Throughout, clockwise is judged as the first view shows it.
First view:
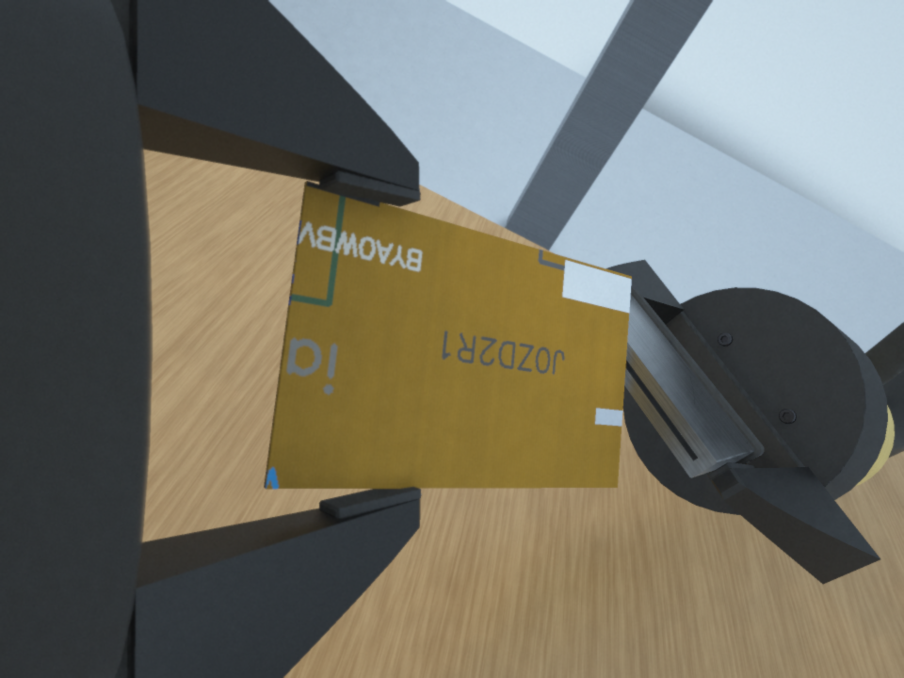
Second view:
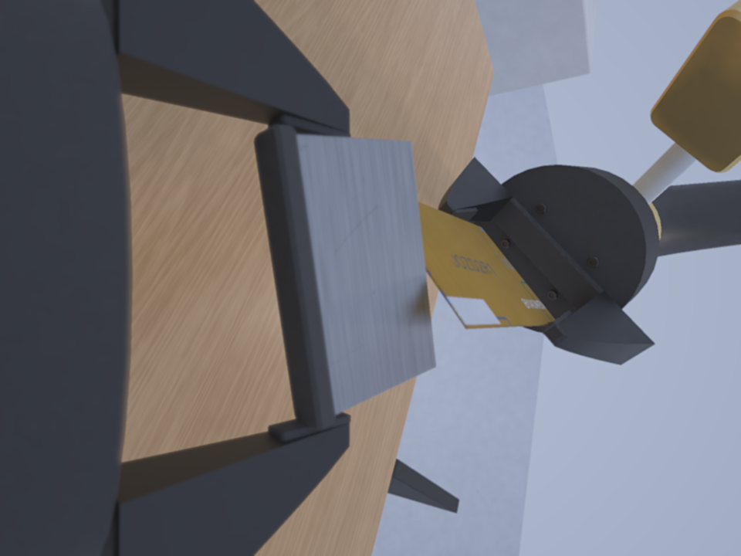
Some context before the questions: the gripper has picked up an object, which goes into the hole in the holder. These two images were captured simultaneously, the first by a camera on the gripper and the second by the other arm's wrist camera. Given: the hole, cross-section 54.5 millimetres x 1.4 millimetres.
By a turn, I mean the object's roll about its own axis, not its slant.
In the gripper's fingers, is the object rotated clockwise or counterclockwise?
Counterclockwise
